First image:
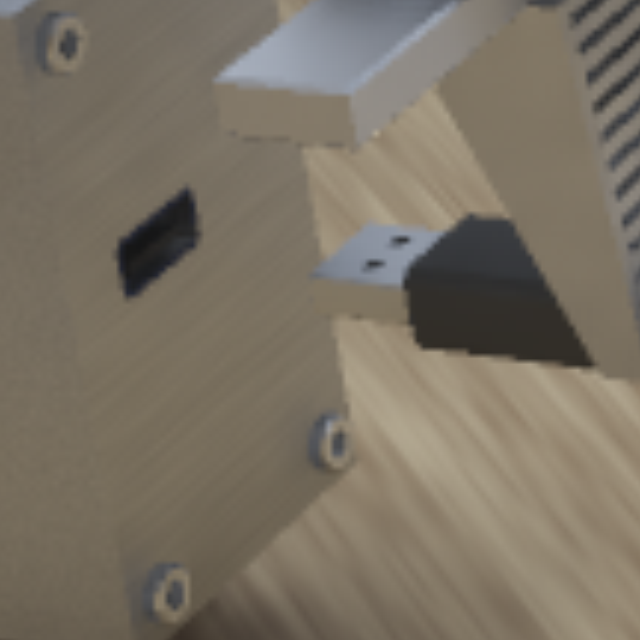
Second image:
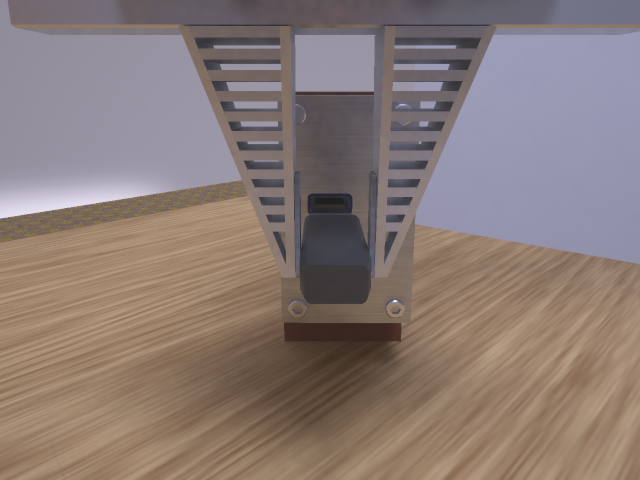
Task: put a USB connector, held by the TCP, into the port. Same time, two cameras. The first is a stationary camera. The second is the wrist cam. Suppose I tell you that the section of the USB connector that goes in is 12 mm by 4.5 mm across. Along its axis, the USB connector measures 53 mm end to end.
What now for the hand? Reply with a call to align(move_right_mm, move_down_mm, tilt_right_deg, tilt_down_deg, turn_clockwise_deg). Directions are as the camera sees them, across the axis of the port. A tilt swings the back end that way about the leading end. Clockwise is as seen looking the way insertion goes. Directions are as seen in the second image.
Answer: align(0.0, -0.2, 0, 0, 0)
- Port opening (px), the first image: (158, 243)
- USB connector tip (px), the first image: (341, 267)
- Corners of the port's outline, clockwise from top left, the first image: (119, 248), (187, 193), (196, 238), (128, 294)
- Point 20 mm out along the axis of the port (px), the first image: (320, 263)
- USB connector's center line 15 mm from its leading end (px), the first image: (467, 283)
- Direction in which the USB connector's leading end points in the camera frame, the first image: [-0.89, -0.05, 0.45]
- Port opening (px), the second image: (329, 204)
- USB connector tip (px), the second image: (330, 221)
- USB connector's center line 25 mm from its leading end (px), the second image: (333, 245)
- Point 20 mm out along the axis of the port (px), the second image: (330, 218)
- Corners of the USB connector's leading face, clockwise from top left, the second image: (309, 213), (352, 213), (352, 228), (309, 228)
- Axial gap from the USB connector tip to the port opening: 0.0224 m
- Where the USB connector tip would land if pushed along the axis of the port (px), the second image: (329, 204)
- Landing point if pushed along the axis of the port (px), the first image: (158, 245)
